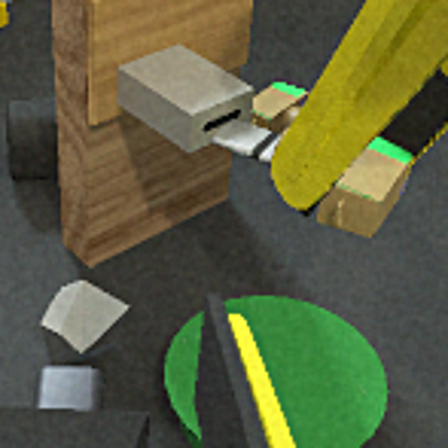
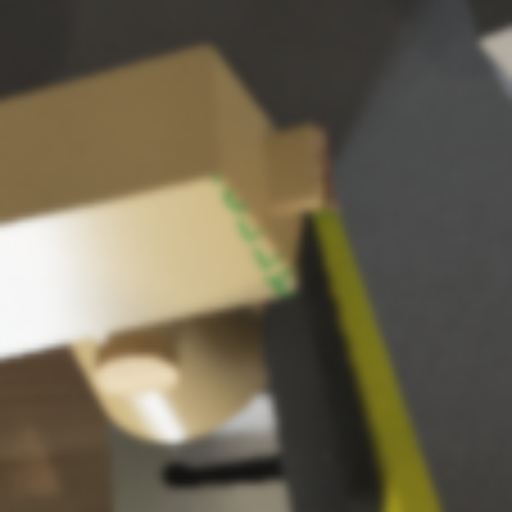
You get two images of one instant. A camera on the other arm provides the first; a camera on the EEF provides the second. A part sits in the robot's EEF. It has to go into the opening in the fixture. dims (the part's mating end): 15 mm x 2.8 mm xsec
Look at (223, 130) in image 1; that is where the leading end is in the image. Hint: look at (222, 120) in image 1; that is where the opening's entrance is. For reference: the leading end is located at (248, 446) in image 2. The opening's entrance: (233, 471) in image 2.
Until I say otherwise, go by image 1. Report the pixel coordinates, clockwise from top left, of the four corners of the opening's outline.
(203, 124), (240, 108), (239, 117), (203, 133)
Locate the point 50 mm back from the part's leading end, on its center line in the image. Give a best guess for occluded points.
(374, 187)
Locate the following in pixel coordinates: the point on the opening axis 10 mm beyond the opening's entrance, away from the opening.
(244, 135)
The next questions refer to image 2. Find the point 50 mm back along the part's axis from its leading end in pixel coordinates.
(58, 197)
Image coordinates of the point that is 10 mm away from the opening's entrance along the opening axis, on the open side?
(234, 428)
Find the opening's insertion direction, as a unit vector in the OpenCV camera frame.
[0.07, 0.57, 0.82]
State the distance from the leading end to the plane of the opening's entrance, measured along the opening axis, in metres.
0.002 m
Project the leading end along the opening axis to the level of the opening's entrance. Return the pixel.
(247, 456)
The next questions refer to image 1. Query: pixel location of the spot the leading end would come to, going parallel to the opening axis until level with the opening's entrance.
(217, 126)
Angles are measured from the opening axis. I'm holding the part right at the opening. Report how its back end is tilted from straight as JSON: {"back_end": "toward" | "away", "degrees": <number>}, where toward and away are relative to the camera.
{"back_end": "away", "degrees": 14}
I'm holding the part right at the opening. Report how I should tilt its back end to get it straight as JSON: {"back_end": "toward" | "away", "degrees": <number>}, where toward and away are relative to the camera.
{"back_end": "toward", "degrees": 14}
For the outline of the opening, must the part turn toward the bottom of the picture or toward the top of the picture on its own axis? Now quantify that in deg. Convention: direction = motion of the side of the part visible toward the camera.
Down, 2°
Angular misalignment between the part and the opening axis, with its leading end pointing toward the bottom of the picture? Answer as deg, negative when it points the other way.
13
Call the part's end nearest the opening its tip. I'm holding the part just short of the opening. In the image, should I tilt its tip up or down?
Up
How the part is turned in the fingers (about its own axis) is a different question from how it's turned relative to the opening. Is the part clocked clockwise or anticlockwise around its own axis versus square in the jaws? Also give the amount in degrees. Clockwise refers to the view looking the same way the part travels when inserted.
0°
